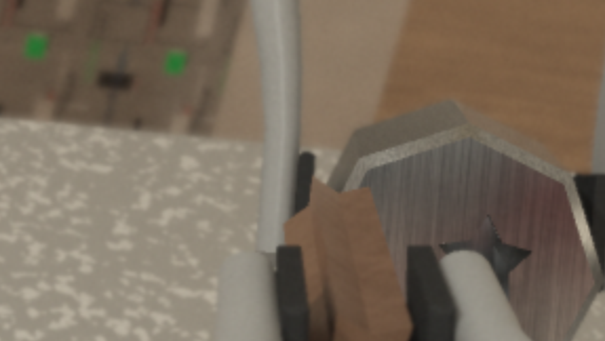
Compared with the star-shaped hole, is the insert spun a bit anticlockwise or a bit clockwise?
anticlockwise
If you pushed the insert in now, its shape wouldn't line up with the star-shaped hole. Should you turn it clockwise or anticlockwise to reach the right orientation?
Turn it clockwise.
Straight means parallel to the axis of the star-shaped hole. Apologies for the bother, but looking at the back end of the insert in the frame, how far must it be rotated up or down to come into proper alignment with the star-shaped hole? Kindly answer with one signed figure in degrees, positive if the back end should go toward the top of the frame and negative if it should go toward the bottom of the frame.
+5°
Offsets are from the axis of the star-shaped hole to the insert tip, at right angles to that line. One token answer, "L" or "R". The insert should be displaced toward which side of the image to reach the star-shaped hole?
R
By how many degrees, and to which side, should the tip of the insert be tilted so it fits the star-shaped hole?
3° to the right
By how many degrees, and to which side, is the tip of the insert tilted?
3° to the left
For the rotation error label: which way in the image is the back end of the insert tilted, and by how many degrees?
Right, 3°
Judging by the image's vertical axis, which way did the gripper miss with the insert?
Up
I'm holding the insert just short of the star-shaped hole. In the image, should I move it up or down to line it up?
down
